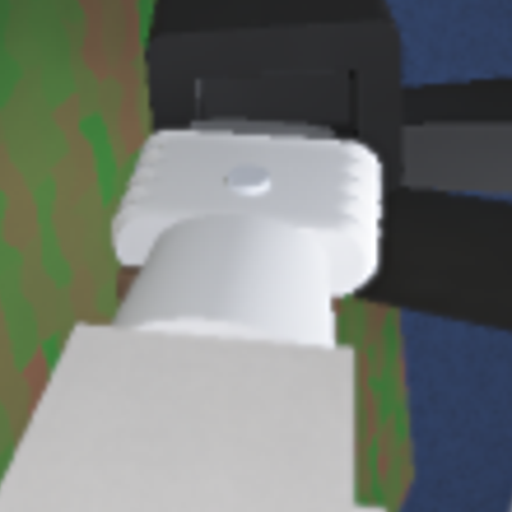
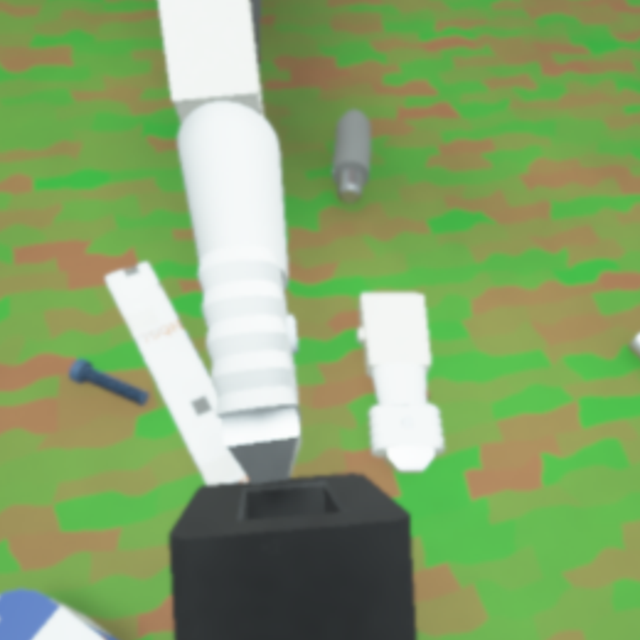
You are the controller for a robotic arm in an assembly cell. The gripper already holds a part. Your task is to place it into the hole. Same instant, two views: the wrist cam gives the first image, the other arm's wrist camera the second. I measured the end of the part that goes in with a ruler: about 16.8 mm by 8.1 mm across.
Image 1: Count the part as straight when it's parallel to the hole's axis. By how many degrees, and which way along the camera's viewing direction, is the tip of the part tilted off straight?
4° toward the camera
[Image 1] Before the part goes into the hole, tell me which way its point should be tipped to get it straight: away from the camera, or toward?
Away
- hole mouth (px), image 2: (288, 498)
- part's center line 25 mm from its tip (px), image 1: (239, 257)
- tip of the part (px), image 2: (272, 481)
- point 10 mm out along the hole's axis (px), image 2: (284, 414)
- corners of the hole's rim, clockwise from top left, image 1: (199, 81), (355, 71), (358, 148), (205, 157)
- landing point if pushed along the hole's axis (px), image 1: (265, 129)
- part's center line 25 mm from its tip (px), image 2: (247, 283)
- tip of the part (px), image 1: (266, 135)
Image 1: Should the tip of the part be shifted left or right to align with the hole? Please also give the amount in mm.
1.8 mm right
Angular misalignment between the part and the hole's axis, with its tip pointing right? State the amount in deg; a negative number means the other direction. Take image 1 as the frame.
8
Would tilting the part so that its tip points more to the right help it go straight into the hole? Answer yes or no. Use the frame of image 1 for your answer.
no
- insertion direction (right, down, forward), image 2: [0.05, 1.00, 0.00]
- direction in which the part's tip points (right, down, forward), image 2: [0.14, 0.98, -0.13]
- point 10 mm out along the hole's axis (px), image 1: (283, 150)
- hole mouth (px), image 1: (279, 114)
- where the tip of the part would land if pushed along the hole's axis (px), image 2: (273, 496)
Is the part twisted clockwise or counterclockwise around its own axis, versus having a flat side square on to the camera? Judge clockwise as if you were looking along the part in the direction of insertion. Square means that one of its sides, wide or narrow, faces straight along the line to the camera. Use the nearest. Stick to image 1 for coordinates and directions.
counterclockwise
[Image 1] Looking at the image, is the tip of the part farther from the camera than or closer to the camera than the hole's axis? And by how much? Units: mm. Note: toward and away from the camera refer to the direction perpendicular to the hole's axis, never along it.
1.8 mm farther
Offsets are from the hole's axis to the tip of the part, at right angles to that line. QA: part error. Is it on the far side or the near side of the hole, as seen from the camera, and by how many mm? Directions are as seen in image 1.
Far side, 1.8 mm
